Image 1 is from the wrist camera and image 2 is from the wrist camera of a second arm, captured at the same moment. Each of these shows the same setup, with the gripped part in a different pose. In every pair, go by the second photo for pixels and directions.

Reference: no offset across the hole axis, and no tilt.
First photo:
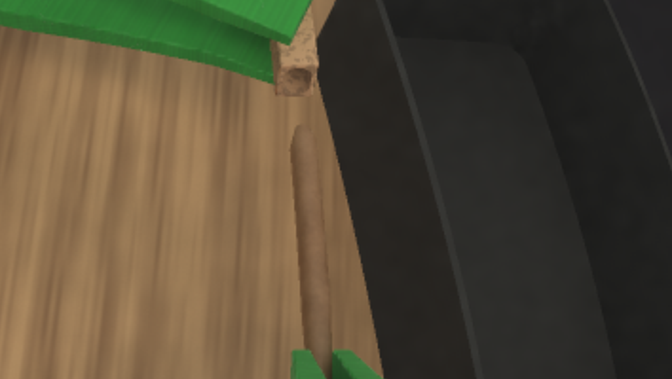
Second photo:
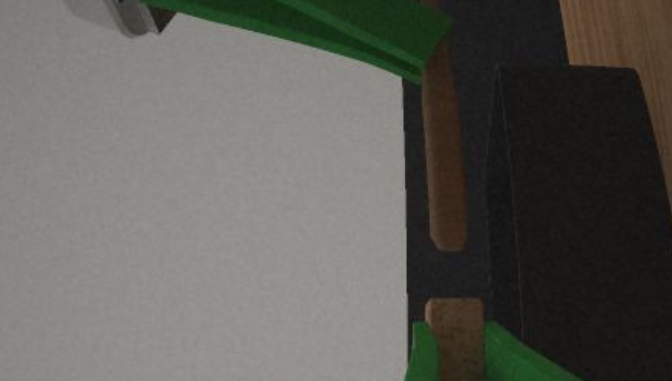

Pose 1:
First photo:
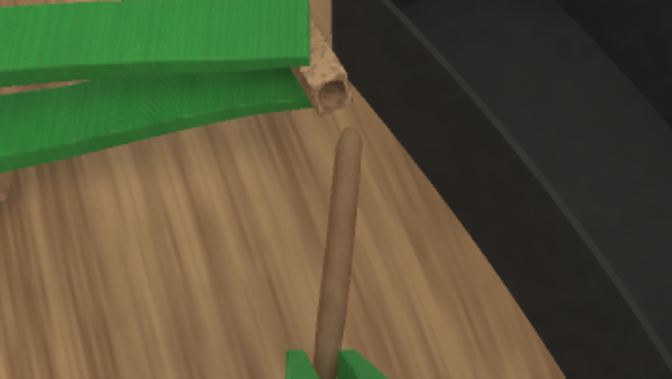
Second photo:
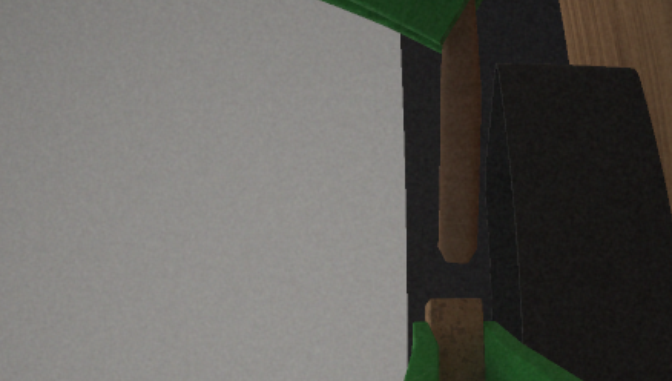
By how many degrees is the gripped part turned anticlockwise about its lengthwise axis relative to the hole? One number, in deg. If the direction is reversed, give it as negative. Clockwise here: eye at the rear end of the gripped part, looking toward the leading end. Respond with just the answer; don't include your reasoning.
-17.0

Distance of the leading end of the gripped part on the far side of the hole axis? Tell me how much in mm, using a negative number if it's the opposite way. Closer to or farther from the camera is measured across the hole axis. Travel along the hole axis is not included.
-0.6

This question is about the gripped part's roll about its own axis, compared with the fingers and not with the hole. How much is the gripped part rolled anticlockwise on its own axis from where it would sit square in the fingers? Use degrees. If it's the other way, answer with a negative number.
0.6

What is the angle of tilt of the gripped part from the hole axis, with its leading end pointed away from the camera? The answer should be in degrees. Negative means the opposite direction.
29.6
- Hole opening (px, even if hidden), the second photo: [453, 302]
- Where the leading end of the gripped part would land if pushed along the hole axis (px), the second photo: [459, 301]

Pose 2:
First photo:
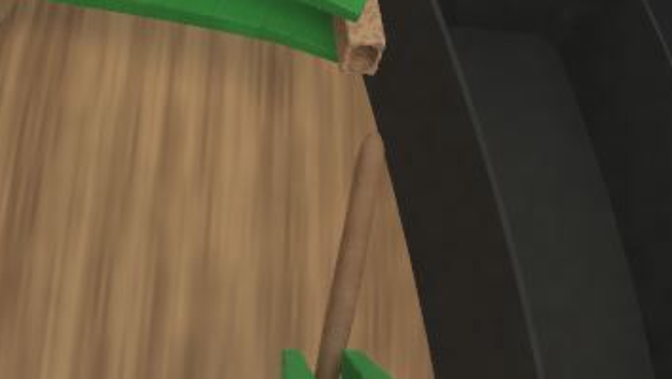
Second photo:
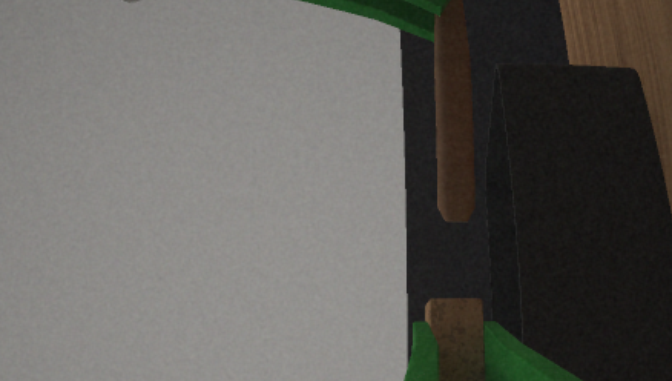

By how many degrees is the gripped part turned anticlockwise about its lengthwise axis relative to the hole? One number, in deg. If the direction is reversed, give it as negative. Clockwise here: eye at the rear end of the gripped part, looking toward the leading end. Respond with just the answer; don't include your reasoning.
-0.5

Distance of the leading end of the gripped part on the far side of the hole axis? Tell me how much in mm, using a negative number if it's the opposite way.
0.6

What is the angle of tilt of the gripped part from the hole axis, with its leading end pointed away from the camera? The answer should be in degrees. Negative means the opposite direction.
14.8
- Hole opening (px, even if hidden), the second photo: [453, 302]
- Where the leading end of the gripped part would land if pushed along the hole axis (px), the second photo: [461, 302]
